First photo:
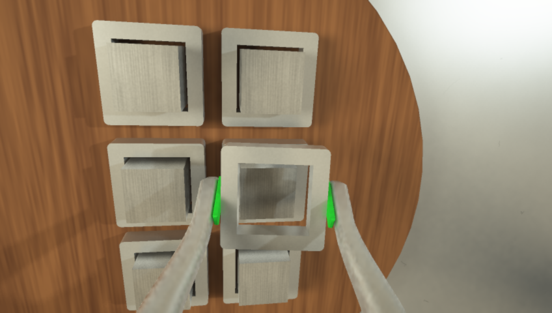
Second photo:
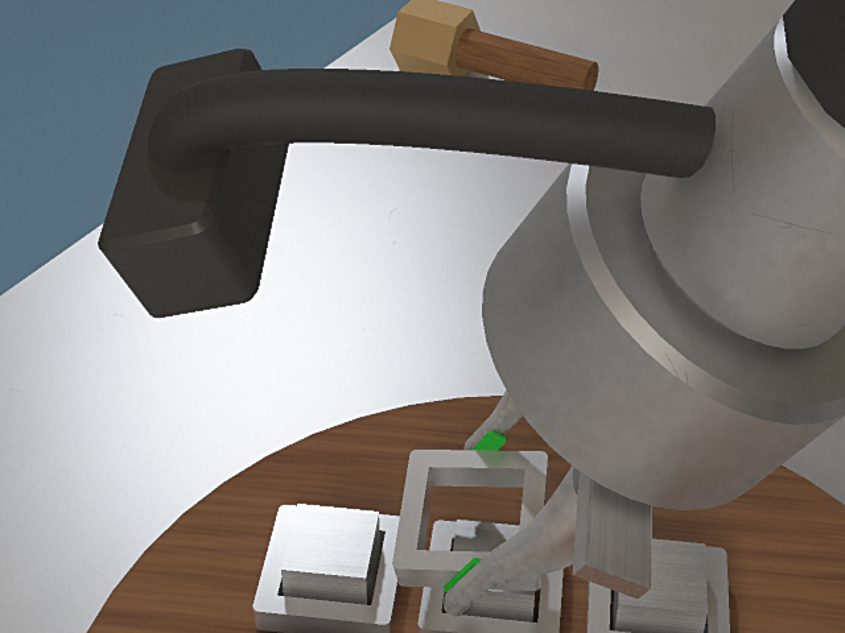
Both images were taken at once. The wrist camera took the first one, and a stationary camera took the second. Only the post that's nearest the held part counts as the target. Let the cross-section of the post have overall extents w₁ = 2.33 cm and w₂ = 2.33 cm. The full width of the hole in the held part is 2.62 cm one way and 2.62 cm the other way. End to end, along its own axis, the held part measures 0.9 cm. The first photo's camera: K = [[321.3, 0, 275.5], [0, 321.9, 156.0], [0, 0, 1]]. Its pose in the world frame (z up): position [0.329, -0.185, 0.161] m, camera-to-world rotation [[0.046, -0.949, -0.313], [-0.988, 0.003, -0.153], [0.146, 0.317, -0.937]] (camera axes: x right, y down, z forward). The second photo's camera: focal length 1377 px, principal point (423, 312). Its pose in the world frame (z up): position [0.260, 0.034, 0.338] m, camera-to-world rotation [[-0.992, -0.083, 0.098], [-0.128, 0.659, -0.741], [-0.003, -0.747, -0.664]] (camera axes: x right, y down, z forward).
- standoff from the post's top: 10.8 mm
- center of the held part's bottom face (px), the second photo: (475, 527)
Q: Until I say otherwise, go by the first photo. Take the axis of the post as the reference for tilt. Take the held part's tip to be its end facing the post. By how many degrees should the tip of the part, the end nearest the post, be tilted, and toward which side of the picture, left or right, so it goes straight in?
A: 4° to the left
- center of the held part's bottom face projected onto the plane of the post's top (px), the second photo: (474, 552)
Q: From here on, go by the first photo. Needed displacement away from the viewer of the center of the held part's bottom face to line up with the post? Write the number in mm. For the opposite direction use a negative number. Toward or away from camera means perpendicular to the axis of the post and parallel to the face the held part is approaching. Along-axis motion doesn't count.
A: 5.1
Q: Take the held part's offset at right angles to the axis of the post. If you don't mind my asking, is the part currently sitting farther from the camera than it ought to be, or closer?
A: closer
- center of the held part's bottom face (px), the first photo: (273, 192)
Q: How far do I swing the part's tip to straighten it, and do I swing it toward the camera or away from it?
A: 9°, toward the camera
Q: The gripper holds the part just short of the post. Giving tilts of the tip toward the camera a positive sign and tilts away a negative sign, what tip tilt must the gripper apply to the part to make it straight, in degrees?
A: +9°
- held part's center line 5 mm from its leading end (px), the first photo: (274, 197)
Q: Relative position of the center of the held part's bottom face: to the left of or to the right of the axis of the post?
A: right
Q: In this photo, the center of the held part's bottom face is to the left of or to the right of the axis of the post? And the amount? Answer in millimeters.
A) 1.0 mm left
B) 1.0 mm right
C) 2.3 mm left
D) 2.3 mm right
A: D
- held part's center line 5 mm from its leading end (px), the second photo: (473, 516)
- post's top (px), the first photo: (268, 194)
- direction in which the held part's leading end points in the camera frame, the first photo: [-0.03, -0.19, 0.98]
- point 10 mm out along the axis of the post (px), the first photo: (271, 205)
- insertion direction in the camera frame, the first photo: [-0.15, -0.32, 0.94]
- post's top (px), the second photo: (494, 556)
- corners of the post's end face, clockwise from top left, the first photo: (240, 168), (297, 167), (293, 218), (239, 219)
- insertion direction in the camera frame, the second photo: [0.00, 0.75, 0.66]
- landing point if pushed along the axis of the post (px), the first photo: (270, 181)
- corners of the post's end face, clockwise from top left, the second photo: (457, 519), (540, 527), (534, 595), (447, 586)
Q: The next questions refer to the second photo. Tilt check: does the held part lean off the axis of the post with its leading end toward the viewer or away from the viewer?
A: away
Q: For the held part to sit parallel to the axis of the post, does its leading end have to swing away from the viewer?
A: no
